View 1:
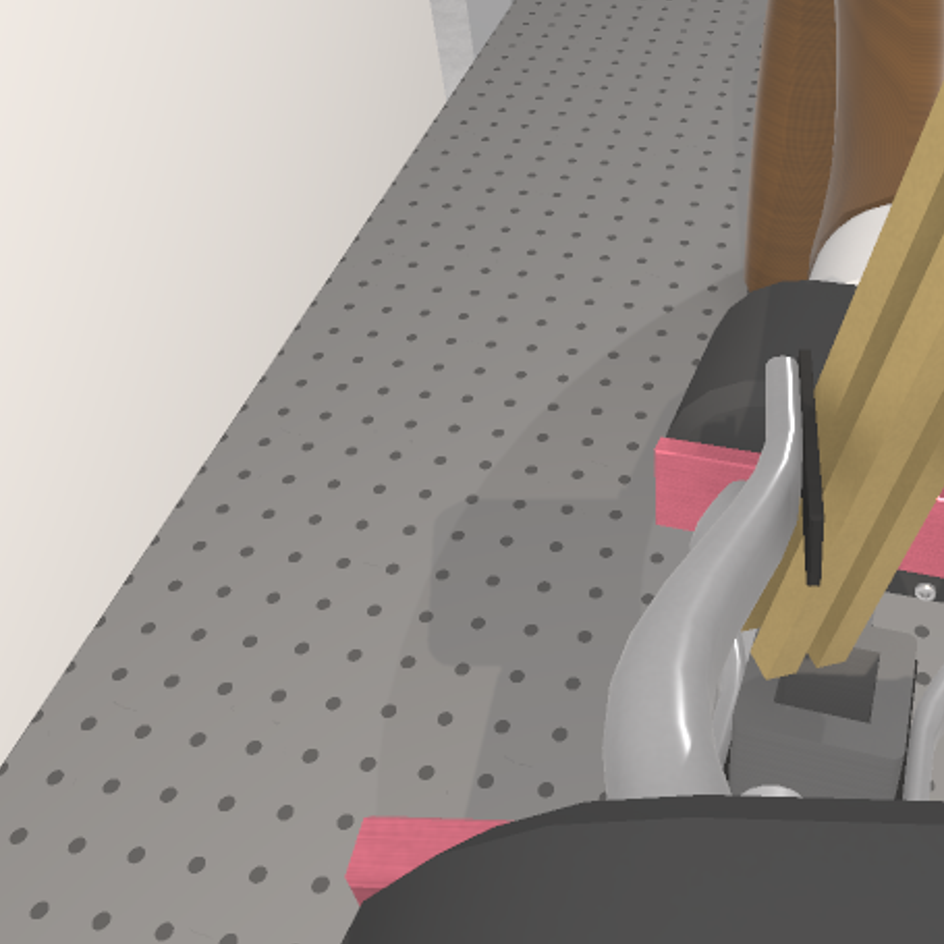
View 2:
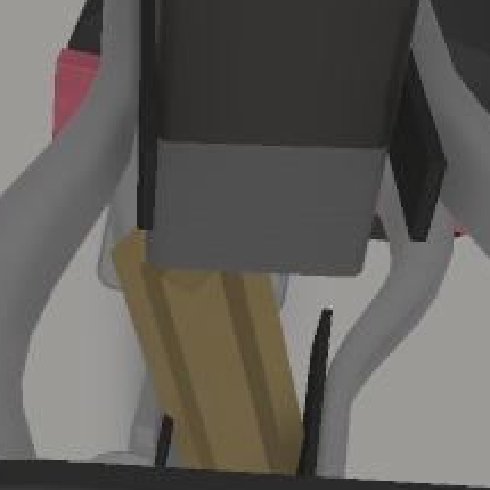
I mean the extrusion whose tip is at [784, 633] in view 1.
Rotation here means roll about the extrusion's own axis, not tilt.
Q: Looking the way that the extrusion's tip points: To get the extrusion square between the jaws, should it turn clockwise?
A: yes
